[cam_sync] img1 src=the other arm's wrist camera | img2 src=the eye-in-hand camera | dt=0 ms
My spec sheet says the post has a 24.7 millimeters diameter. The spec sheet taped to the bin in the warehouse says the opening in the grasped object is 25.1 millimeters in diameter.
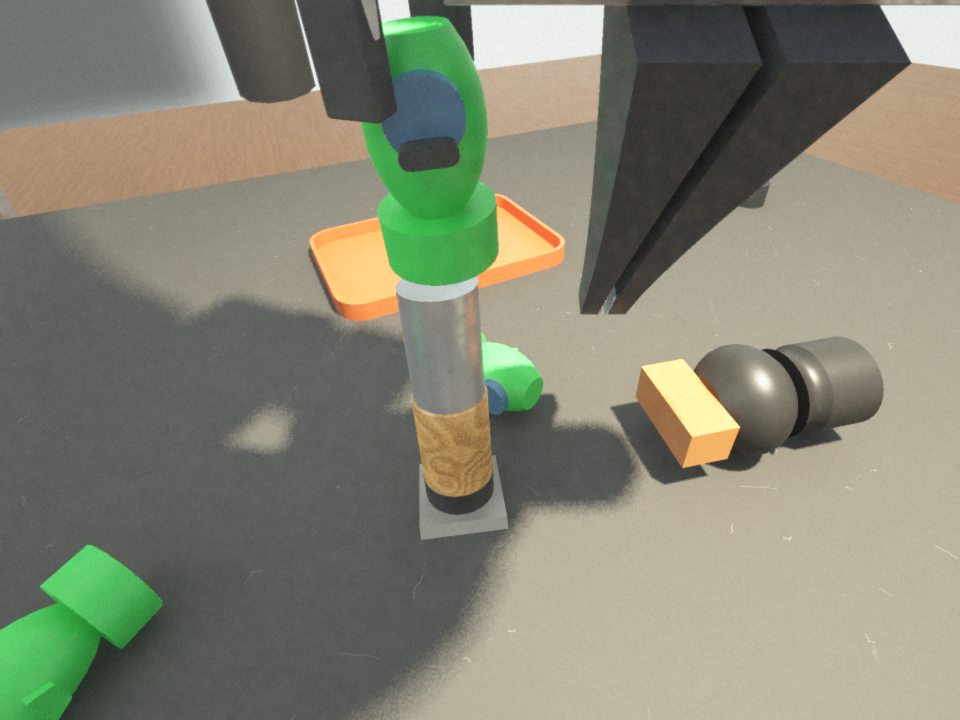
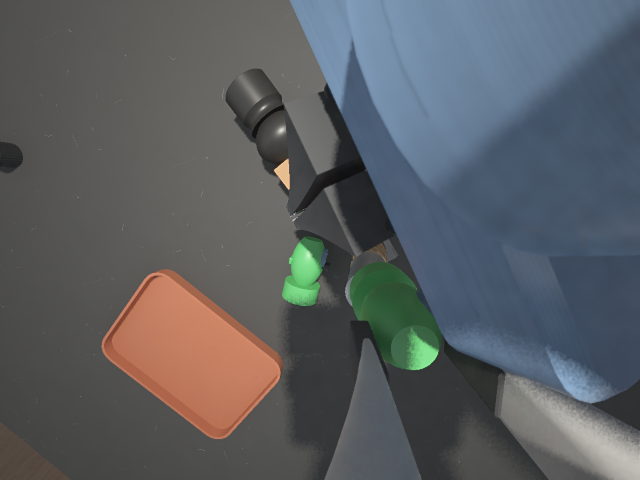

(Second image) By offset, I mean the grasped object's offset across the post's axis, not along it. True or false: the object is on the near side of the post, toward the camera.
True
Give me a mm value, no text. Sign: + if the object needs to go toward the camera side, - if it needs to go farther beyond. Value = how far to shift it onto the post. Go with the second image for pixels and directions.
-7.1
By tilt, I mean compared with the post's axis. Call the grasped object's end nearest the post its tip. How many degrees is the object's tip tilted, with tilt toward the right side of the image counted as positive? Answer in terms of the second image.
-11°
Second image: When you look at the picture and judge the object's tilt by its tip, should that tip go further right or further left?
The tip should go further right.
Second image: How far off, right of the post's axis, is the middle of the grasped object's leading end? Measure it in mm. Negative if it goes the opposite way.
6.0
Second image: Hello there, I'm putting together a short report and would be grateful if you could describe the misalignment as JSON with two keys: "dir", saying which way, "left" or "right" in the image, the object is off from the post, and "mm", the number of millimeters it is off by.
{"dir": "right", "mm": 6.0}
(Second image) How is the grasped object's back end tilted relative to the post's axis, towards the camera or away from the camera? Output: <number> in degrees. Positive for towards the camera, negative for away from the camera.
5
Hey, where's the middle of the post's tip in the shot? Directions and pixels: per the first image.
(436, 283)
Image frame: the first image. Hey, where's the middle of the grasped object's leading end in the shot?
(443, 253)
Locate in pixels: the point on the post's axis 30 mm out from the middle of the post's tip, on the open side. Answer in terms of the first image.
(424, 179)
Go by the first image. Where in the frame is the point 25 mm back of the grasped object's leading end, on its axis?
(430, 162)
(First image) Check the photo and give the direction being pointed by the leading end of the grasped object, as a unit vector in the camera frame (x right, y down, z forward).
[0.07, 0.72, 0.69]
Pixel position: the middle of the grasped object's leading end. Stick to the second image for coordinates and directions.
(378, 290)
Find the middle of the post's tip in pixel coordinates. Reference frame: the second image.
(367, 292)
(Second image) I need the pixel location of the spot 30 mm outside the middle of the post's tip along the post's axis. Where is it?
(365, 320)
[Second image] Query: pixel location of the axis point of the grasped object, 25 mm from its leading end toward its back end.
(391, 311)
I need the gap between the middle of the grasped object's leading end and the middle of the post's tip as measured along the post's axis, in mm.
12.4
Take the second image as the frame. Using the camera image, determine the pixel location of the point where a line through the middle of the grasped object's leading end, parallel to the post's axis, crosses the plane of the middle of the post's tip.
(378, 281)
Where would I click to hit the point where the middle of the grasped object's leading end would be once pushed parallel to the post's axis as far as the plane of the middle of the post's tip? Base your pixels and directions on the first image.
(448, 294)
